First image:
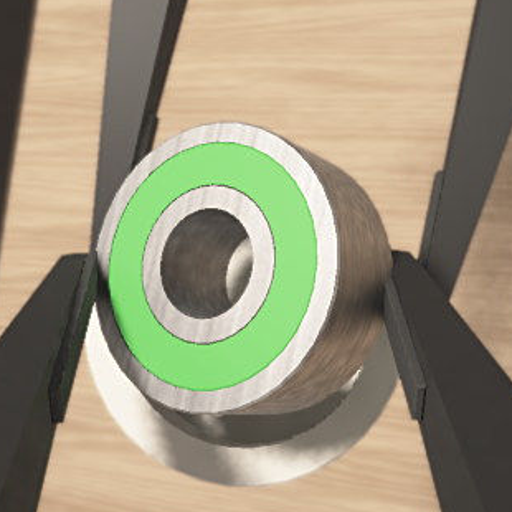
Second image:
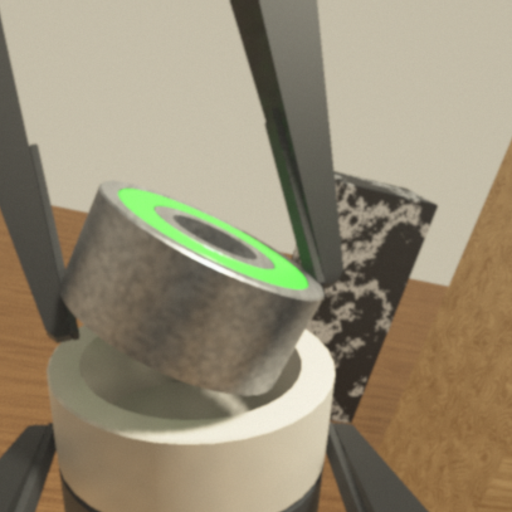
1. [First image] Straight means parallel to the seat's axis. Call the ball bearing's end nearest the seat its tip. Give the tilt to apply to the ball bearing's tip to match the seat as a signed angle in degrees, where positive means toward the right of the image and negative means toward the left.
-26.1°

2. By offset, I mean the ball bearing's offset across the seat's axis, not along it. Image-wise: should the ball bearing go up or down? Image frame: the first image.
Down

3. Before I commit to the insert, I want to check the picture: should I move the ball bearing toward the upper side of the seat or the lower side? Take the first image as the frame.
Move it toward the lower side in the picture.

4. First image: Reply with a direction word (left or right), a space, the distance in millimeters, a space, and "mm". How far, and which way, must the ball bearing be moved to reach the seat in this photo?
left 4.3 mm

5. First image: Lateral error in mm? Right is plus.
4.3 mm
